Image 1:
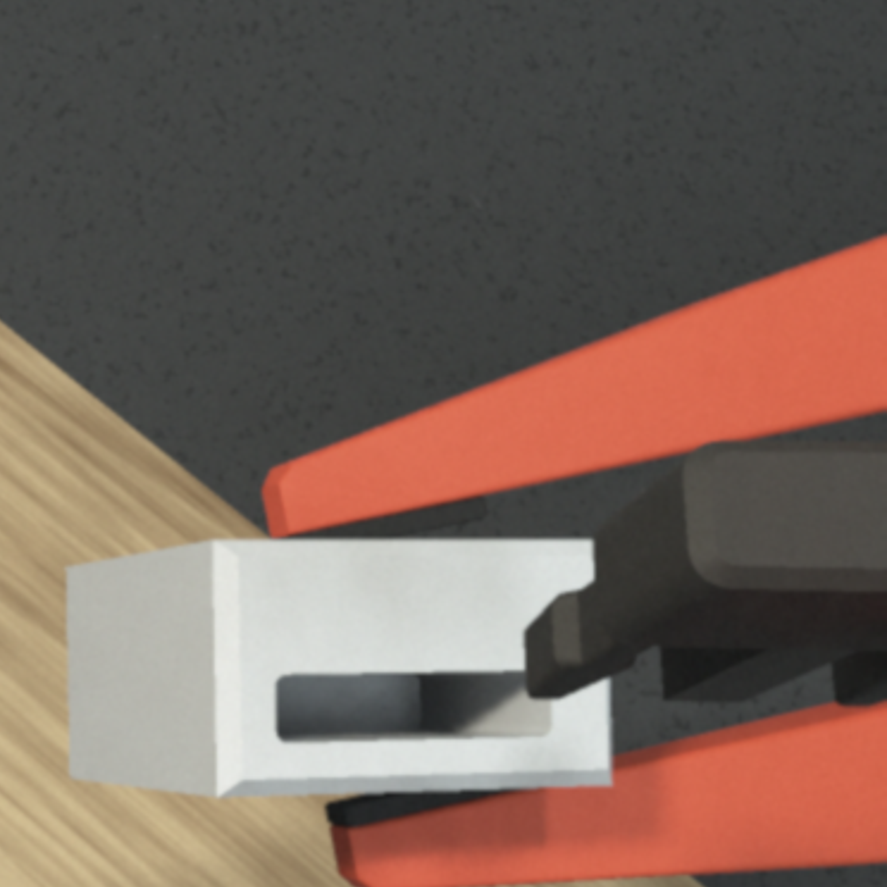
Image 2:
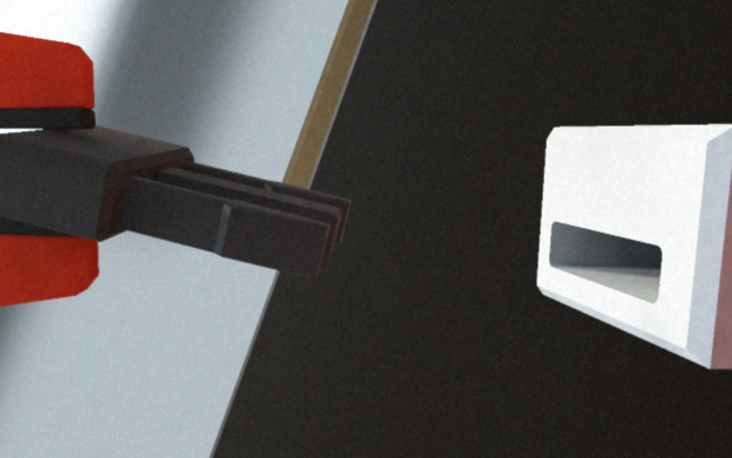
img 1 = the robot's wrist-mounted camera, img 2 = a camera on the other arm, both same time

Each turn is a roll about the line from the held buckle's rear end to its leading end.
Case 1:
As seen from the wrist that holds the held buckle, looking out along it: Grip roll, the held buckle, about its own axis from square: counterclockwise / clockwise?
Clockwise
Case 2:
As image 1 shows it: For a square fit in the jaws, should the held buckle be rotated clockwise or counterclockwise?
Counterclockwise
